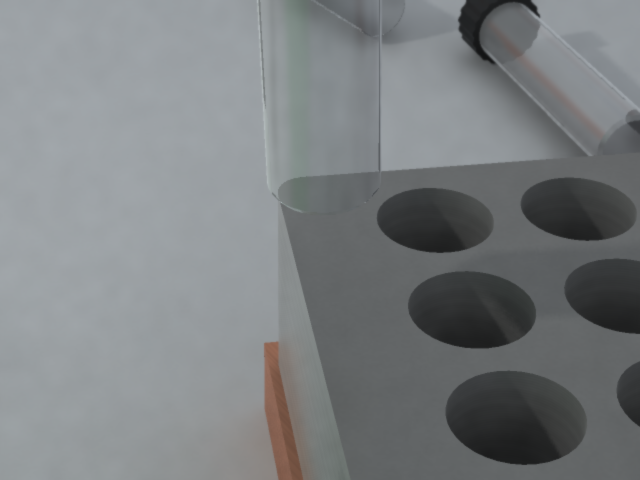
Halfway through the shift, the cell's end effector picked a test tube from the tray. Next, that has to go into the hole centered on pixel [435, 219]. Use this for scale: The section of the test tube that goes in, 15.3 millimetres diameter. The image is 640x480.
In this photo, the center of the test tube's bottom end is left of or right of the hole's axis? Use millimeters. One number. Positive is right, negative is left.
-16
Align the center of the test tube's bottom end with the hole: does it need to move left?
no
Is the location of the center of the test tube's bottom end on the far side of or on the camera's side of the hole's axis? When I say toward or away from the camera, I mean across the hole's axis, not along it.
camera's side
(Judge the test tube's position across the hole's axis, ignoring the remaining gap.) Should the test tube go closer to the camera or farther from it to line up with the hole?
Farther
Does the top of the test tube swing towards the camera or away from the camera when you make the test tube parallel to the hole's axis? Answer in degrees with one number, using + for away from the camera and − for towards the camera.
2
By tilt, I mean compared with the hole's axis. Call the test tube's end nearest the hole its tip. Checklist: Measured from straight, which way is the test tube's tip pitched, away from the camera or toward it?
The tip is pitched 2° away from the camera.
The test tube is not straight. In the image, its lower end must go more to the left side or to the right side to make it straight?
left
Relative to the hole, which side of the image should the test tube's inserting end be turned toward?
Left
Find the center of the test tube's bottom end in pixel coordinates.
(324,185)
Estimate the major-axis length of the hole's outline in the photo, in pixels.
117 px
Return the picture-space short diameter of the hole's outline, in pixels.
64 px
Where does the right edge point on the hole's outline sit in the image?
(493,222)
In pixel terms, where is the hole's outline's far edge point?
(435,188)
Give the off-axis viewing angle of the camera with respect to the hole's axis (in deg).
57°
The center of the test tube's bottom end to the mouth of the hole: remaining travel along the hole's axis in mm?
18 mm
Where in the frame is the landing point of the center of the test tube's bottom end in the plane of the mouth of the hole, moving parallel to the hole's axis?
(322,294)
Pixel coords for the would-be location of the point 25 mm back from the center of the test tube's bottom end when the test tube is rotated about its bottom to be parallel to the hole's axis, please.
(327,15)
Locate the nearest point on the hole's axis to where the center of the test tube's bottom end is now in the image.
(442,115)
